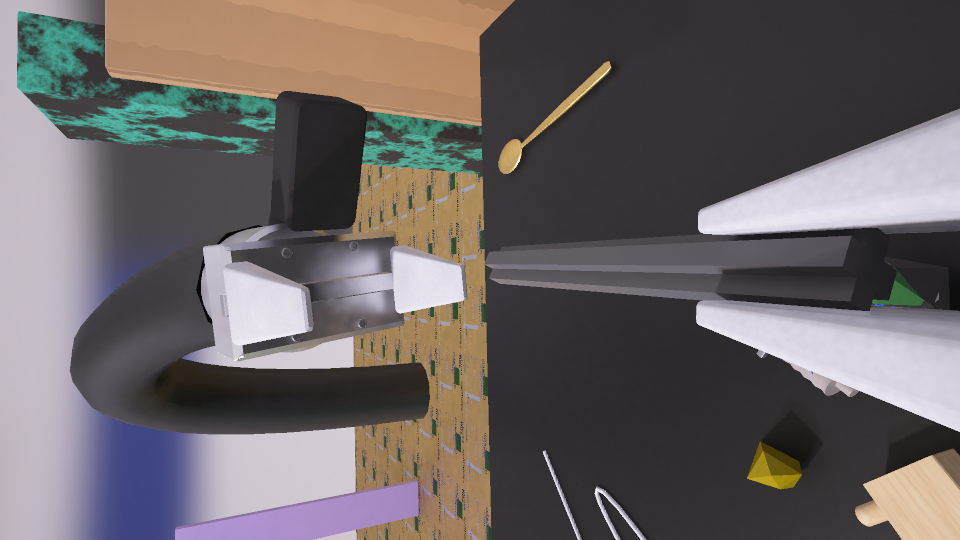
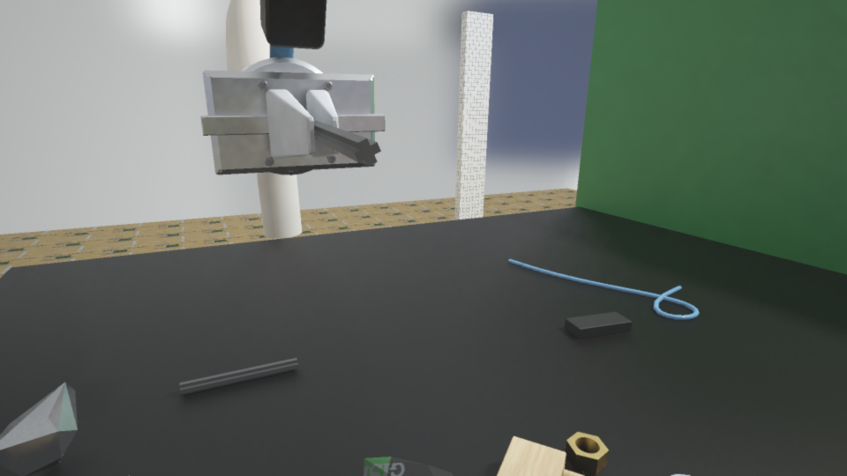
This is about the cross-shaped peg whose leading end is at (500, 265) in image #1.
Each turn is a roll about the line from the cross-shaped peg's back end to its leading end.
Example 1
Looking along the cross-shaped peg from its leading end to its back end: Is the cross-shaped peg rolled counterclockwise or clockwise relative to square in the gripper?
Counterclockwise
